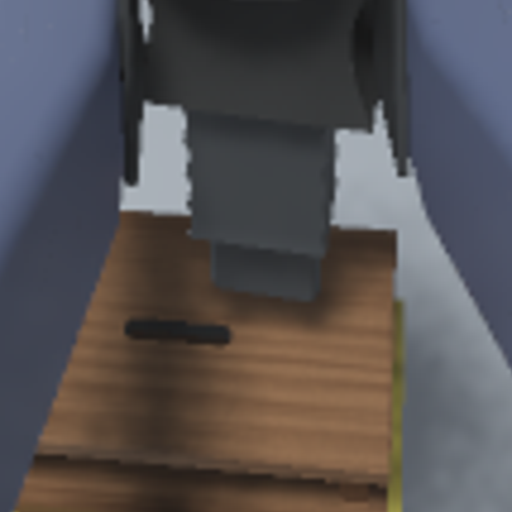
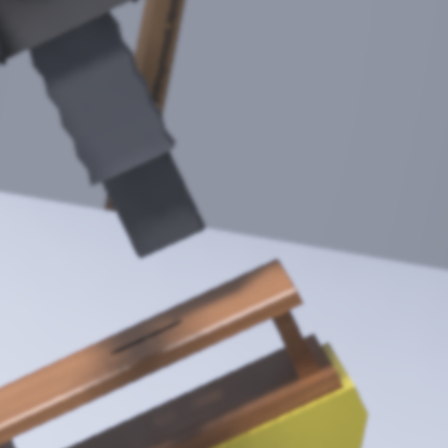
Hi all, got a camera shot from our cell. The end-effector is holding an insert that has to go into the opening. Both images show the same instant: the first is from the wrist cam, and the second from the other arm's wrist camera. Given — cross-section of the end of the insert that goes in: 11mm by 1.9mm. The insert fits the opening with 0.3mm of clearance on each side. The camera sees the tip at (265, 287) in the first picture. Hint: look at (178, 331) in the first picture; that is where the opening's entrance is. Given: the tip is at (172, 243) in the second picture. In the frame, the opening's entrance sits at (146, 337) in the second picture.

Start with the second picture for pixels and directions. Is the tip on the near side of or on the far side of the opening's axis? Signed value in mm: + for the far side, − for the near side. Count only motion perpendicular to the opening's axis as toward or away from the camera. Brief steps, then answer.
The second picture: tip at (172, 243), opening at (146, 337)
The first picture: tip at (265, 287), opening at (178, 331)
Let g be the gap along the axis, d the offset away from the second picture's camera, and s the offset to the right in the second picture
s ≈ 9.3 mm
In the second picture it looks 10.5 mm out along the axis: 0.98 g + 0.18 d = 10.5
In the first picture it looks 3.5 mm out along the axis: 0.53 g + 0.84 d - 0.11 s = 3.5
Solving: g = 11.0 mm, d = -1.6 mm
Final answer: -1.6
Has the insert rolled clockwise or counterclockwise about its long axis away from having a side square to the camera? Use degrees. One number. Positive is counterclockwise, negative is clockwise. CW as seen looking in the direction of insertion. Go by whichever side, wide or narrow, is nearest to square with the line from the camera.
-6
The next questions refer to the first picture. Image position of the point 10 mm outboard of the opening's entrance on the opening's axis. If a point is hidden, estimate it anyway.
(174, 275)
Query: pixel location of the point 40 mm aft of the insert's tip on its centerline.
(260, 19)
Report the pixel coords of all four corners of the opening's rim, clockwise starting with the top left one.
(126, 316), (233, 325), (231, 347), (123, 338)
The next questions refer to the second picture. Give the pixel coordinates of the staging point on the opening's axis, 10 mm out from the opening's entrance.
(117, 276)
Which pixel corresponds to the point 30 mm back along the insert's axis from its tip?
(83, 58)
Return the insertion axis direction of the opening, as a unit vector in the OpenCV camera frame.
[0.43, 0.90, 0.02]
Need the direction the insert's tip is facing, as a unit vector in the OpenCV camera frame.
[0.43, 0.90, 0.02]
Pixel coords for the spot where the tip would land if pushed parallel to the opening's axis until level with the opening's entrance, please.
(205, 311)
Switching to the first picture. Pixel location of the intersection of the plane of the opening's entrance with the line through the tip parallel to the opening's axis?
(266, 349)
